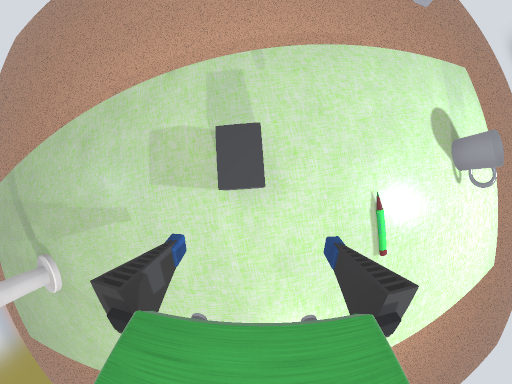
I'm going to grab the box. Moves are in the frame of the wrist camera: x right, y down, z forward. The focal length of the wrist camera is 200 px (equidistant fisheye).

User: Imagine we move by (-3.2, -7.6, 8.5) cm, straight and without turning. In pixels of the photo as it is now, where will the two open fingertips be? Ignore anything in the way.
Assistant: (185, 156) and (270, 156)

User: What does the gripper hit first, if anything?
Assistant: Nothing

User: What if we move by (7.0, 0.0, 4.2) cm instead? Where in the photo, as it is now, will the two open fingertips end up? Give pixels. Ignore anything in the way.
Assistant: (279, 232) and (374, 229)

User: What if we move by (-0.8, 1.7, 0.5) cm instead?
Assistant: (179, 263) and (310, 267)

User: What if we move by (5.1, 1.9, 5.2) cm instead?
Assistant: (258, 250) and (352, 246)

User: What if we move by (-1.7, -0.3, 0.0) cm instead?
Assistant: (163, 236) and (300, 241)

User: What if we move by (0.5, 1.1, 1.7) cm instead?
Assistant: (200, 251) and (322, 252)

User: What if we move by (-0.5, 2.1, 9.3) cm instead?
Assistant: (209, 240) and (292, 241)

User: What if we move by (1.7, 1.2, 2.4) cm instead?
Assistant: (216, 251) and (333, 250)

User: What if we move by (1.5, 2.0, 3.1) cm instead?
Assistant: (216, 257) and (327, 257)
